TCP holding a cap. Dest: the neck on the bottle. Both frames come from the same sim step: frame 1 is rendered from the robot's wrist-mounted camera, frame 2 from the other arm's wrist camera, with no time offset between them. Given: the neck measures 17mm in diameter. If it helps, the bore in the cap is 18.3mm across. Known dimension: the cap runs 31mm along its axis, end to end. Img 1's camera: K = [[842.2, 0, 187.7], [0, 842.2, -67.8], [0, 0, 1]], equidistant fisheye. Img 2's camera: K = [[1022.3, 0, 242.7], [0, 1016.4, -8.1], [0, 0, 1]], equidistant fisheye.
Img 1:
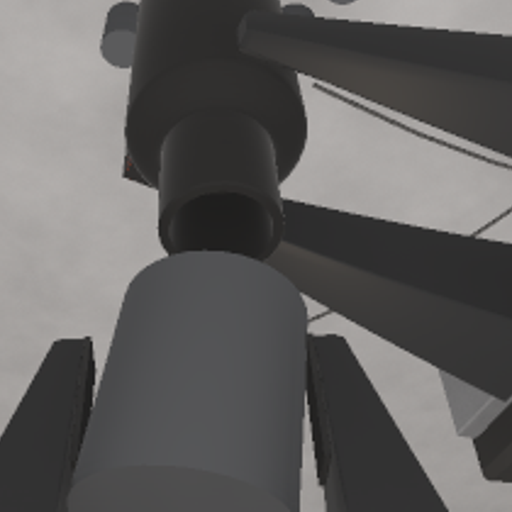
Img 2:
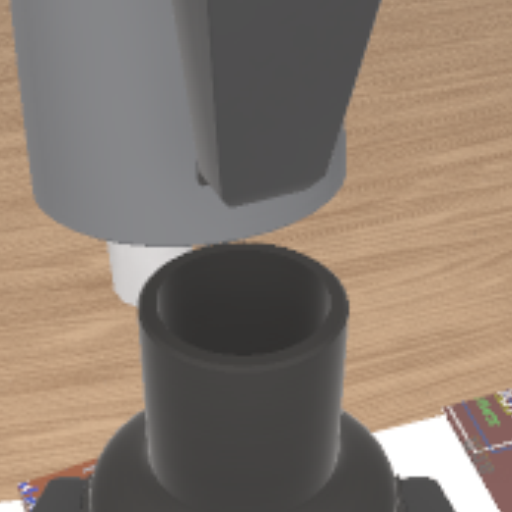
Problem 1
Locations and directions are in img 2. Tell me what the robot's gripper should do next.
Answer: Tilt the cap's tail end 3° right and 7° towards the camera, pivoting on its leading end. Shift the cap 4.0 mm right. Then push it straight on.
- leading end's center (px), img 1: (215, 315)
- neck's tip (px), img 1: (221, 231)
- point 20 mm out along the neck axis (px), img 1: (227, 342)
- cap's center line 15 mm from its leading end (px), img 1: (200, 408)
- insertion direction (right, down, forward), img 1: [0.00, -0.35, 0.94]
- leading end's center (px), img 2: (189, 176)
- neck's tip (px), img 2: (243, 299)
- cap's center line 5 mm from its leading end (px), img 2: (184, 113)
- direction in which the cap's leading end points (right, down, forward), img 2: [0.05, 0.97, 0.24]
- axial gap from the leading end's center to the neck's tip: 12.0 mm
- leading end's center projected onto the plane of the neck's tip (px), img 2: (193, 302)
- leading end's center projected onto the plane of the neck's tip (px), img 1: (212, 252)

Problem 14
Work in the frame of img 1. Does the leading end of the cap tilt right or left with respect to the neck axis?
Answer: right

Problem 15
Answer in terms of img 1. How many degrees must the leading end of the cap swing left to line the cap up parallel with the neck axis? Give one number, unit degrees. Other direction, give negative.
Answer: 8
